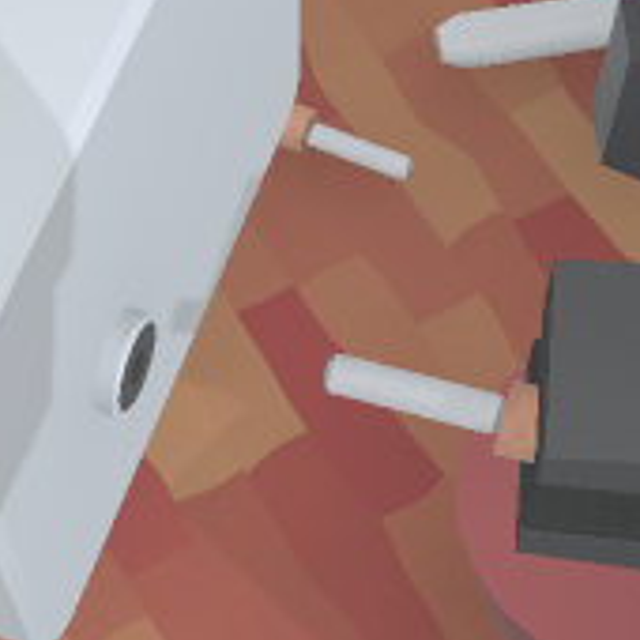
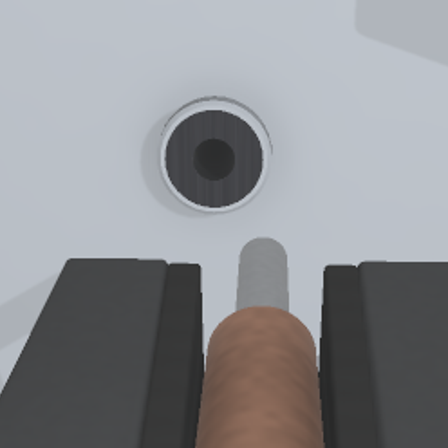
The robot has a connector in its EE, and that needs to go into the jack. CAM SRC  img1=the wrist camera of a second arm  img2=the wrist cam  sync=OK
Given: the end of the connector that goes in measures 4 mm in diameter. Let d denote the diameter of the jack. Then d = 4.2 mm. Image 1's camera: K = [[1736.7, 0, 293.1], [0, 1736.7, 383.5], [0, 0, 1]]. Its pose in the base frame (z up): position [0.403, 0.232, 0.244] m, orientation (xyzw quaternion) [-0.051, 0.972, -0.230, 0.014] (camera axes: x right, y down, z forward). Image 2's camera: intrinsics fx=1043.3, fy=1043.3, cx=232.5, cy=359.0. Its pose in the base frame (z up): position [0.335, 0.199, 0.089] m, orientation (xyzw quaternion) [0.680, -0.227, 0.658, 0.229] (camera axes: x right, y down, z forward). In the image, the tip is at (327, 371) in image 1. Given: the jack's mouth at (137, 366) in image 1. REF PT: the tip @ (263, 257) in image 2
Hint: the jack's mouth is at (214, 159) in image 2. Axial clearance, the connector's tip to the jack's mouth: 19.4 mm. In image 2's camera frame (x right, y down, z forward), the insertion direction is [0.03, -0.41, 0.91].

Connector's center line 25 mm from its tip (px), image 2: (260, 407)
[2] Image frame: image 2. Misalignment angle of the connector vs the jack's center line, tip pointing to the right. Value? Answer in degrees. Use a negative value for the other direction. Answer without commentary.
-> 0
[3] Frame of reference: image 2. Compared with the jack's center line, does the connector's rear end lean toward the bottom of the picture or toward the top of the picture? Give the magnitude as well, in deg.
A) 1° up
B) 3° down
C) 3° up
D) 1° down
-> B
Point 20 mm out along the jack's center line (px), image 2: (202, 216)
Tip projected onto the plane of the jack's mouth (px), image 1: (146, 314)
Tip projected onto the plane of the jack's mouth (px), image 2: (264, 195)
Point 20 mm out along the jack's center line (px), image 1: (320, 425)
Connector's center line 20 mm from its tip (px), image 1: (522, 421)
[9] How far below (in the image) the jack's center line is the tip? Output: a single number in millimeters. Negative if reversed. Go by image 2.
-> 3.6
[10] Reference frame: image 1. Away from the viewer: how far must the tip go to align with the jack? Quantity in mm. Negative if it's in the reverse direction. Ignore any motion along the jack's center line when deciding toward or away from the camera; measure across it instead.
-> 3.0
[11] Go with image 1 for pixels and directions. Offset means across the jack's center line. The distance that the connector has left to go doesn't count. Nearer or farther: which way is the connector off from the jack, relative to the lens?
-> Nearer
